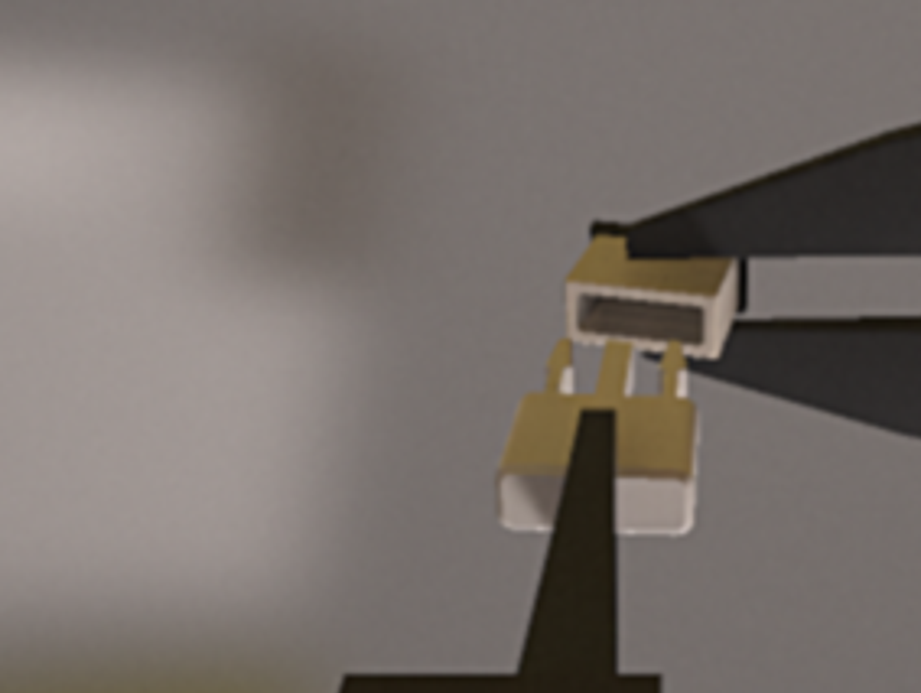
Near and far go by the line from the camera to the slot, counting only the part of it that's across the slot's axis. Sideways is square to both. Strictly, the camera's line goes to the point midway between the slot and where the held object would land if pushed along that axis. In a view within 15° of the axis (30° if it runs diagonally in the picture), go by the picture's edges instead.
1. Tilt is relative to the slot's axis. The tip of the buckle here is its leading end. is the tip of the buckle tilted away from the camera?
yes
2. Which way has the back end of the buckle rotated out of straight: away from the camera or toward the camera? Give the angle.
Toward the camera, 5°
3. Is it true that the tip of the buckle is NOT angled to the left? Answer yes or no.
no
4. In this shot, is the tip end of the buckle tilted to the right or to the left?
It's tilted to the left.
